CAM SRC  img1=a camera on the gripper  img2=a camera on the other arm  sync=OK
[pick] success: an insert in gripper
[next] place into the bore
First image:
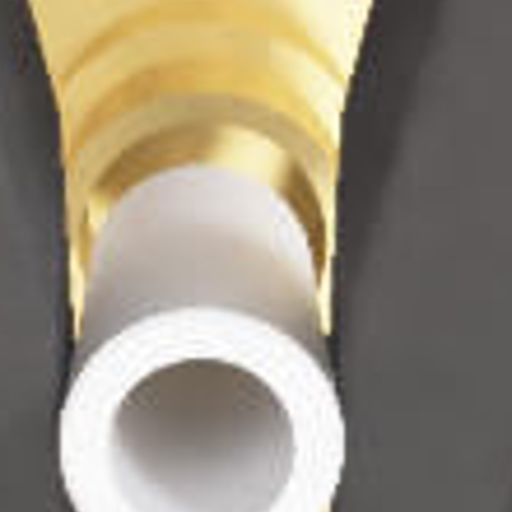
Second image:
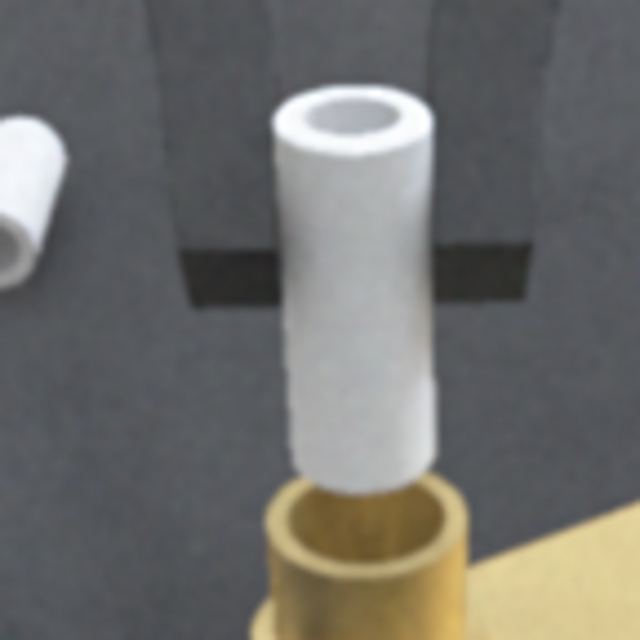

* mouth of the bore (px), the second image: (366, 517)
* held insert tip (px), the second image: (362, 453)
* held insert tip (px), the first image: (200, 275)
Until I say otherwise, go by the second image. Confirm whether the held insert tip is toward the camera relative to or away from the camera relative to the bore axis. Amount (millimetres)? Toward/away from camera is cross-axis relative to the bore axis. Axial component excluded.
0 mm
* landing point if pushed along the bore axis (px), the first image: (200, 247)
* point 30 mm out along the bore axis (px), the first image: (204, 398)
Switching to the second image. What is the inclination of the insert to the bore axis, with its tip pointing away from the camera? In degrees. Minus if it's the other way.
0.0
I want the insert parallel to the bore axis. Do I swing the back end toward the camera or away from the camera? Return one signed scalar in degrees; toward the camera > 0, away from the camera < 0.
0.0
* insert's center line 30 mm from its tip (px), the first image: (201, 444)
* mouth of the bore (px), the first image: (203, 246)
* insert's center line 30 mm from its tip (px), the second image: (352, 123)
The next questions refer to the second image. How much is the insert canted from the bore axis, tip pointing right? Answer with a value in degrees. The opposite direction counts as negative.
0.0
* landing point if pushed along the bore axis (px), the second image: (364, 517)
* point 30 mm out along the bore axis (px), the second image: (356, 202)
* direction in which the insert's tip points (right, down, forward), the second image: [0.02, 0.85, 0.53]
